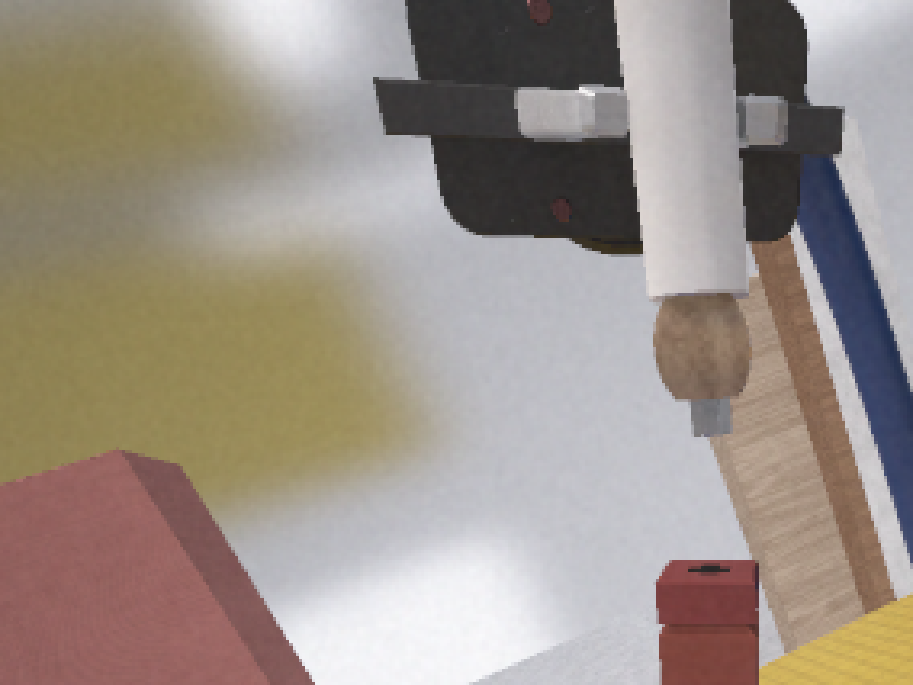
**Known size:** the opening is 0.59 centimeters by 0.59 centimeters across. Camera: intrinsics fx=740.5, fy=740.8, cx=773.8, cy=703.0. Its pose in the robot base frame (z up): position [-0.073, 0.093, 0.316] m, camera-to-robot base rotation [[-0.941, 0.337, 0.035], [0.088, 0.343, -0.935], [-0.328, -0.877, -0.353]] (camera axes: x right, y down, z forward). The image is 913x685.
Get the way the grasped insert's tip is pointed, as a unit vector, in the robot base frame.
[0.26, -0.06, -0.96]
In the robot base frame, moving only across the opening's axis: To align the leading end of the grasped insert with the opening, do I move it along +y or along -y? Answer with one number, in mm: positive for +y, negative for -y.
10.5
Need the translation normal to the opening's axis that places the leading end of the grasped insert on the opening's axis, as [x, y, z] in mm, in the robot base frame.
[1.3, 10.5, -0.1]
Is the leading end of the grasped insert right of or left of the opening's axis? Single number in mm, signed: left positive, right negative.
-1.2
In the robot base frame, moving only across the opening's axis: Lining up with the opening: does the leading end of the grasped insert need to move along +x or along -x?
+x
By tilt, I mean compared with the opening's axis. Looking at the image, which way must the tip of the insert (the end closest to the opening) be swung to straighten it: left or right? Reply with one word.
left
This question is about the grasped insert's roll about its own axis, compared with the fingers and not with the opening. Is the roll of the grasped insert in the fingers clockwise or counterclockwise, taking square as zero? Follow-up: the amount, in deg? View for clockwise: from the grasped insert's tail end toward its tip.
Hard to tell from this view: somewhere between 34° clockwise and 5° counterclockwise. I'd look again from closer, or from another side.
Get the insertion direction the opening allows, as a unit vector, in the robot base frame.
[0.32, -0.05, -0.94]
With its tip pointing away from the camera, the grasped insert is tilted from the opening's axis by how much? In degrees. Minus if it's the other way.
1
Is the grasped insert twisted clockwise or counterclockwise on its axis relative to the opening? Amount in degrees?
Unclear from this view: somewhere between 31° clockwise and 8° counterclockwise. A closer look or another angle would help.
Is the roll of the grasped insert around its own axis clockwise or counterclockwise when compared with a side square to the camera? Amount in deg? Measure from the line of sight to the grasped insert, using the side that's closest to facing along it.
Unclear from this view: probably between 17° clockwise and 22° counterclockwise. I'd look again from closer, or from another side.
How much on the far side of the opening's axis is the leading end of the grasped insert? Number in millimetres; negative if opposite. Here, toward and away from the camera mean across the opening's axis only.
10.5
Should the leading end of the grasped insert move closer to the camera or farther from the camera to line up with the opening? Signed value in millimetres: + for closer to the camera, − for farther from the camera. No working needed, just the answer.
10.5
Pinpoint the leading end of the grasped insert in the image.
[713, 435]
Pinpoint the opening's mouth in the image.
[709, 569]
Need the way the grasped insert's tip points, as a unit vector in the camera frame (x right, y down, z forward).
[0.06, 0.91, 0.41]
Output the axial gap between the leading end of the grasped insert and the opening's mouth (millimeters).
17.4 mm
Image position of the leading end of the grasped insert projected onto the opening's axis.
[705, 439]
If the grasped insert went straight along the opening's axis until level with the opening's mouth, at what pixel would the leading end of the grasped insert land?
[716, 554]
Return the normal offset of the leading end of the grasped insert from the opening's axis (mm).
10.6 mm
